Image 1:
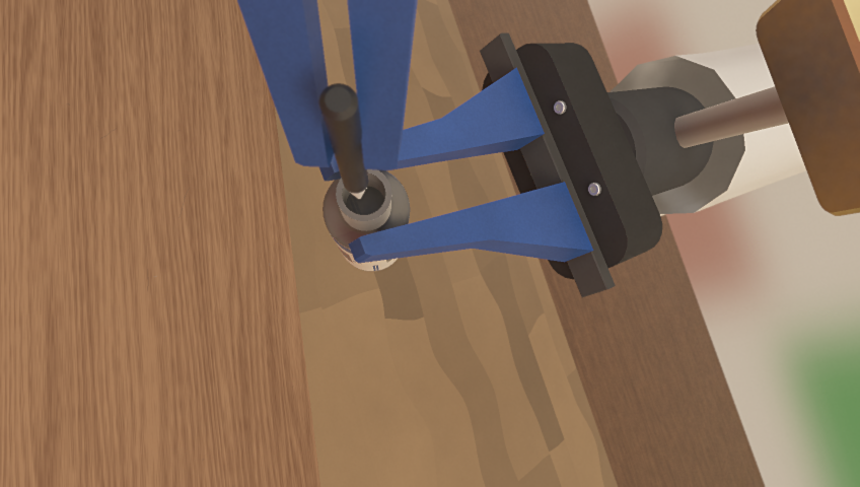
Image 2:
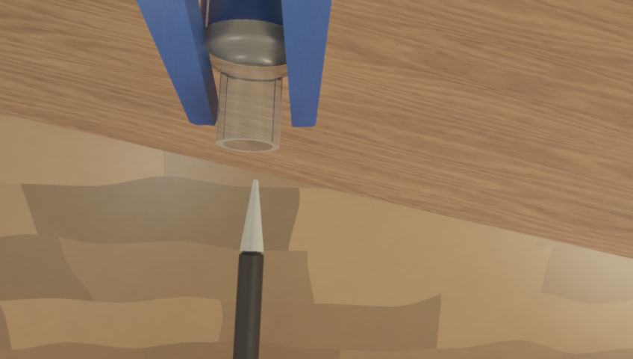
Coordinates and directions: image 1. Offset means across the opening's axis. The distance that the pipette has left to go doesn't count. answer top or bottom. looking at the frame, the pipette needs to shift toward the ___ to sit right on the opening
top
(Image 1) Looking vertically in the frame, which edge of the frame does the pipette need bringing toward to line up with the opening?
The top edge
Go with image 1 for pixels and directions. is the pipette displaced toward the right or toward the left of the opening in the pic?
toward the left
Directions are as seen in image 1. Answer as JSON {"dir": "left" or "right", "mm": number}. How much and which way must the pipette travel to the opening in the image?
{"dir": "right", "mm": 0.9}
